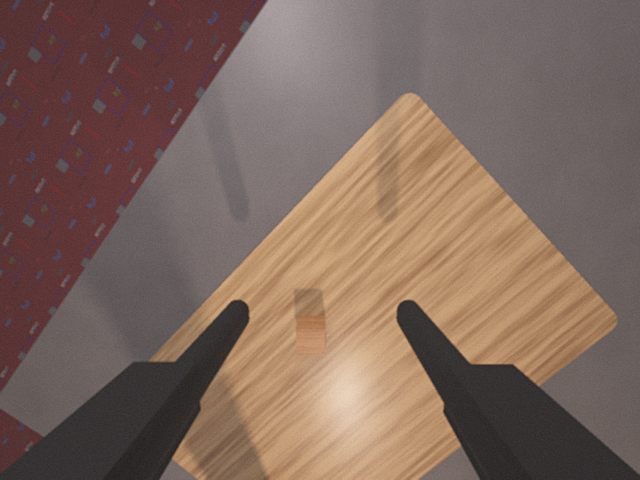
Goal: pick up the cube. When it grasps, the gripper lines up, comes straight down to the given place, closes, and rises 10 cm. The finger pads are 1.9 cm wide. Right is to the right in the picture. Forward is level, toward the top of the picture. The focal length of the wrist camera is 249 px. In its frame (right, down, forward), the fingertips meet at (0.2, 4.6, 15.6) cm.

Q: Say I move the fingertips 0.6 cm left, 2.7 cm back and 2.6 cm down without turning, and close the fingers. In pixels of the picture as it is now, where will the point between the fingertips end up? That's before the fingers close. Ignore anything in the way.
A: (314, 331)

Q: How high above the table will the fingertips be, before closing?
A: 2.6 cm

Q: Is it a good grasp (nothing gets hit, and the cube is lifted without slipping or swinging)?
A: No
